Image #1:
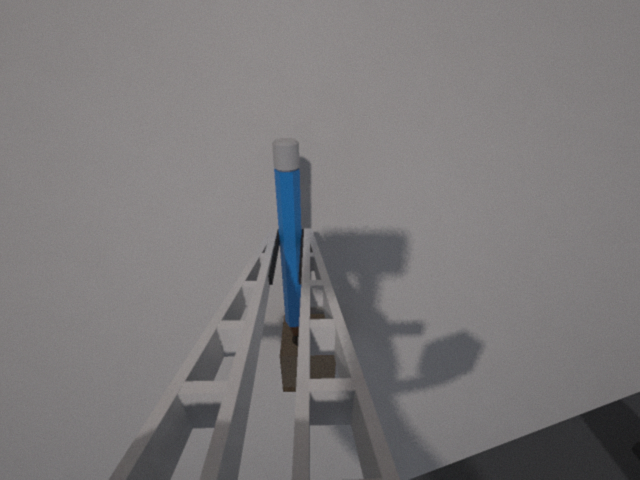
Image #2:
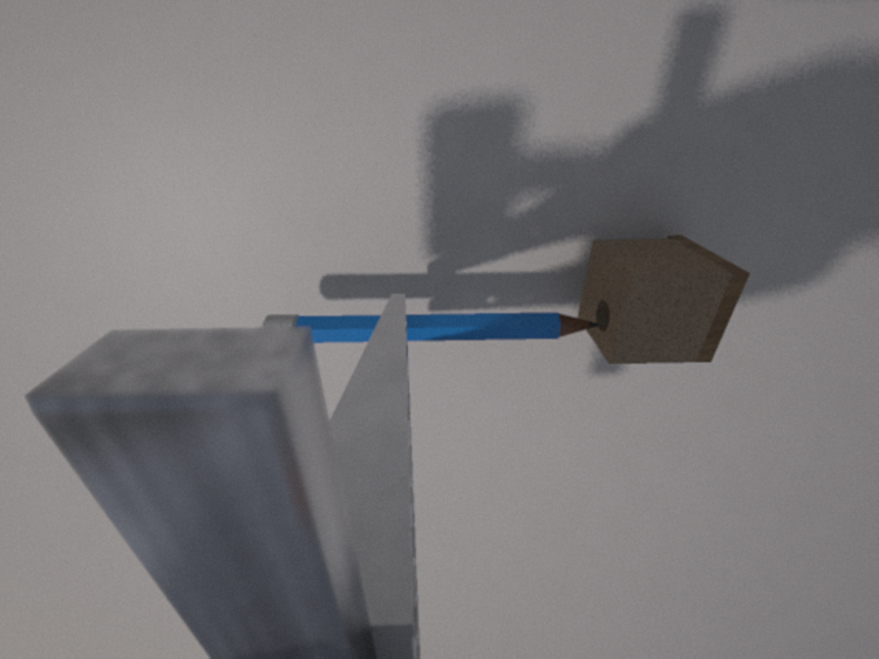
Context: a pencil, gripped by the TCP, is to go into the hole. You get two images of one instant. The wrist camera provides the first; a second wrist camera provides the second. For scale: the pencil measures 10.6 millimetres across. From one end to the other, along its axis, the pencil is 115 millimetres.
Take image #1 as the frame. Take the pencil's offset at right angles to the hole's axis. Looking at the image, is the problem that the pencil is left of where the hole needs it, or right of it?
It's left of it.

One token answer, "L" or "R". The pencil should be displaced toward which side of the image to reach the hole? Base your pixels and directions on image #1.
R

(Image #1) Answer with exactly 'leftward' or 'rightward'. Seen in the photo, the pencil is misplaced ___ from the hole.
leftward
